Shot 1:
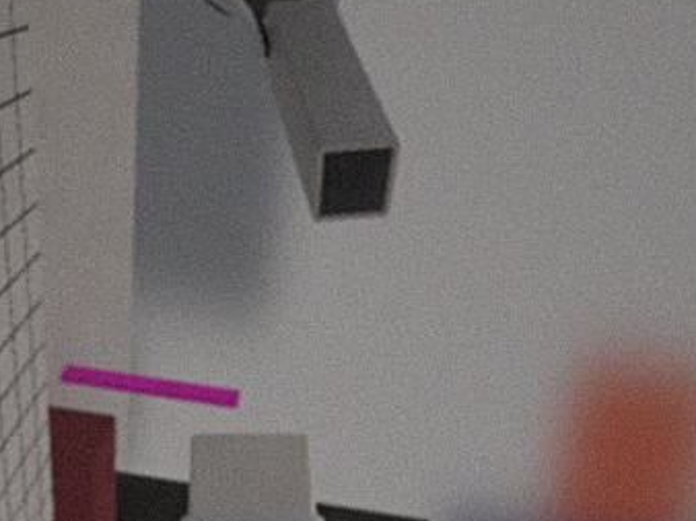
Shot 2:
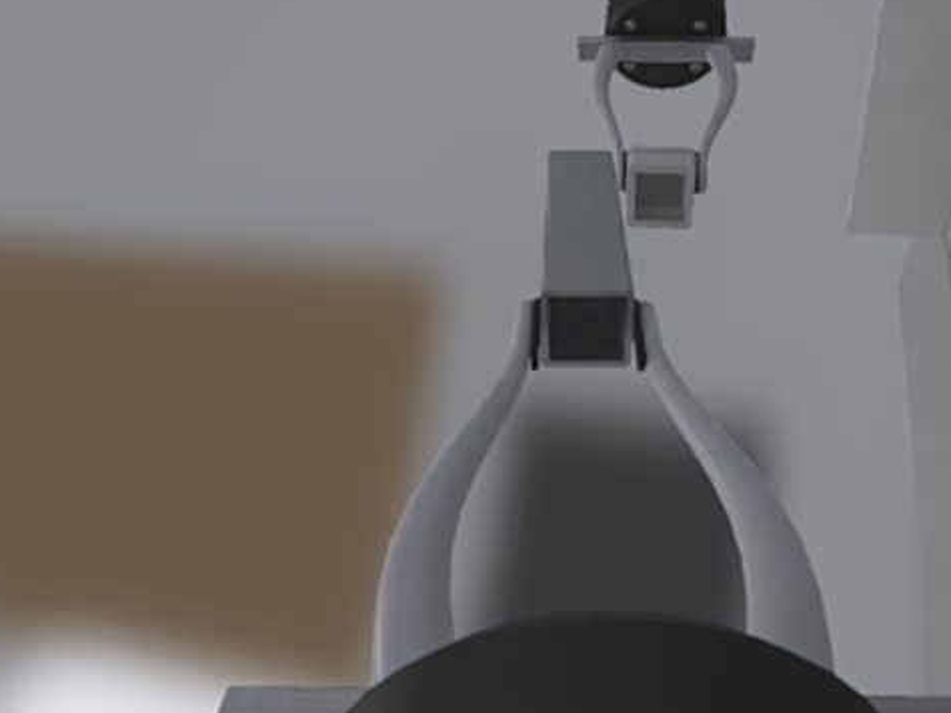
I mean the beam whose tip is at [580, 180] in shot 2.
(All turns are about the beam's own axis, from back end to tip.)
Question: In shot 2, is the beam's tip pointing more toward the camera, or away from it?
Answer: away
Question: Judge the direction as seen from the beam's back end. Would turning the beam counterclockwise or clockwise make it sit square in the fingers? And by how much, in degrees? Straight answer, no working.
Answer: 0°
